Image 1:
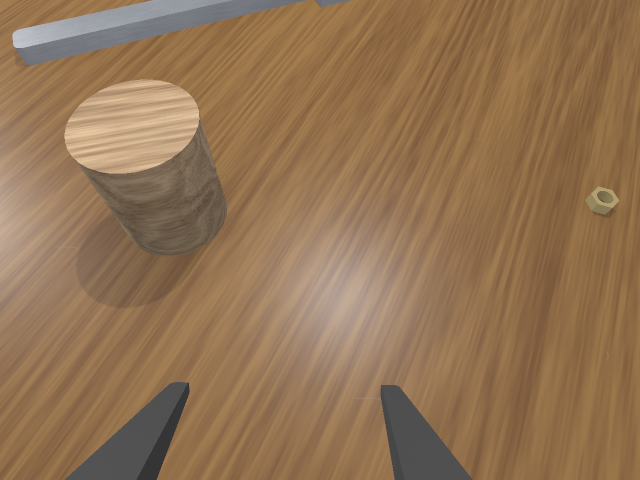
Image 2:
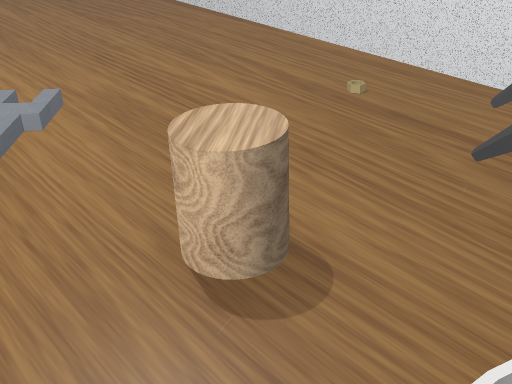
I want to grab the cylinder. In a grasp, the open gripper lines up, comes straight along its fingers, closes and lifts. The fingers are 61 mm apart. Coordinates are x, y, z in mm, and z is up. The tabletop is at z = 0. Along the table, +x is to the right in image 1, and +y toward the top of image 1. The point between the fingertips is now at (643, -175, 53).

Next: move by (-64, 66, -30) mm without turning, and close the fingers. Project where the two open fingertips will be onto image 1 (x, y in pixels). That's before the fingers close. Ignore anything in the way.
(88, 251) and (221, 253)

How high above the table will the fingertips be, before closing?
24 mm

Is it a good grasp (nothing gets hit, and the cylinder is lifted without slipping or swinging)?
No.

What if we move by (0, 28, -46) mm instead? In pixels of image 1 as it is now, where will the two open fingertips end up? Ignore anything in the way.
(225, 344) and (362, 346)

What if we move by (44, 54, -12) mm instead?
(325, 256) and (475, 258)
